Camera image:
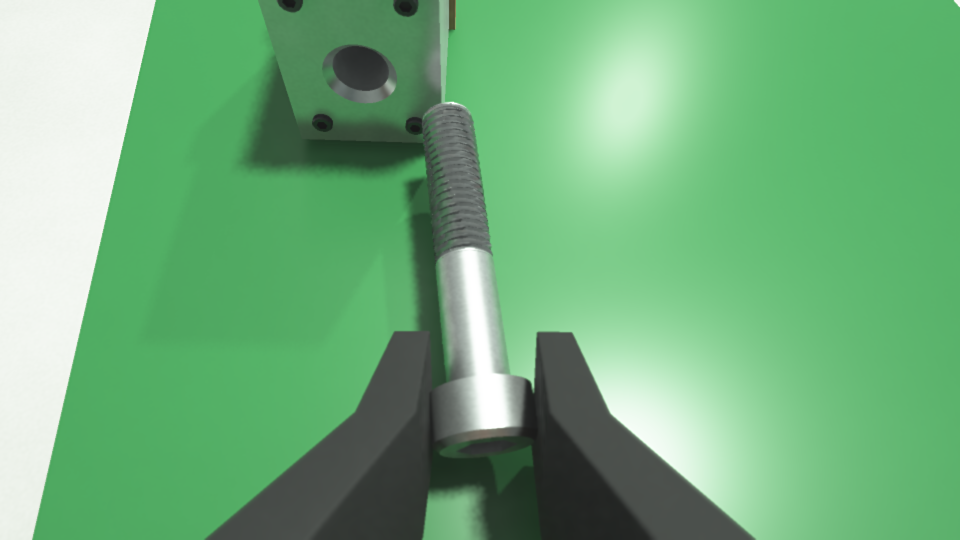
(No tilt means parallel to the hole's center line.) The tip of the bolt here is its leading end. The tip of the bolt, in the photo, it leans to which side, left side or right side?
left
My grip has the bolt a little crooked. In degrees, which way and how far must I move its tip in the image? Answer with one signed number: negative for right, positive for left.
-8°
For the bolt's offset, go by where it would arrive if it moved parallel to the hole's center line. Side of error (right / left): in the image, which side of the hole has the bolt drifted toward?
Right
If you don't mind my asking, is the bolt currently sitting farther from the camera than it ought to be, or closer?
farther
